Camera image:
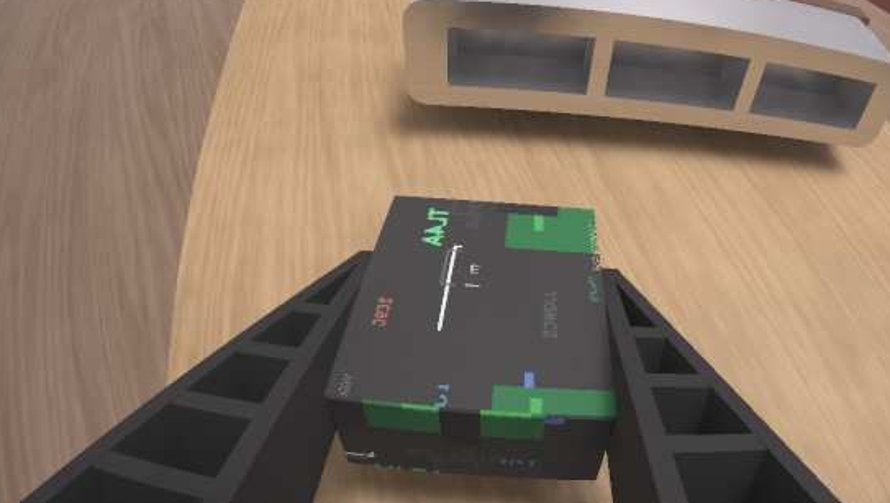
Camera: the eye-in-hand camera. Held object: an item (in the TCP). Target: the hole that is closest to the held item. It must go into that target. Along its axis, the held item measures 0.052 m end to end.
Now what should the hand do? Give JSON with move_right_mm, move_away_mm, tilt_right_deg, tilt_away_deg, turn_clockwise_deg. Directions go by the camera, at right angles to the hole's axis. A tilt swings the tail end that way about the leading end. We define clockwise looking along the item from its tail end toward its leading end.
{"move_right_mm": 2.7, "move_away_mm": -5.8, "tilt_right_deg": 1, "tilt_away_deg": 10, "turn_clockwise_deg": 0}

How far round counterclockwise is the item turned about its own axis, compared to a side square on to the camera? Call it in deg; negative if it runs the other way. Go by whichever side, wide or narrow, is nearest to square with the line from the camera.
4

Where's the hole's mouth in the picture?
[519, 61]

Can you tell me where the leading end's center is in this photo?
[492, 237]

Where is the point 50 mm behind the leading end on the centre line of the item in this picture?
[470, 435]

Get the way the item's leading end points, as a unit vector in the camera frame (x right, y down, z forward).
[-0.02, -0.61, 0.79]

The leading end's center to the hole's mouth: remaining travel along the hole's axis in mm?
65.5 mm

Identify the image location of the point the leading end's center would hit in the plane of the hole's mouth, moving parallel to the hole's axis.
[508, 77]

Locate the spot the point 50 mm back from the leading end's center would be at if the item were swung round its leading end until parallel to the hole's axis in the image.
[475, 460]
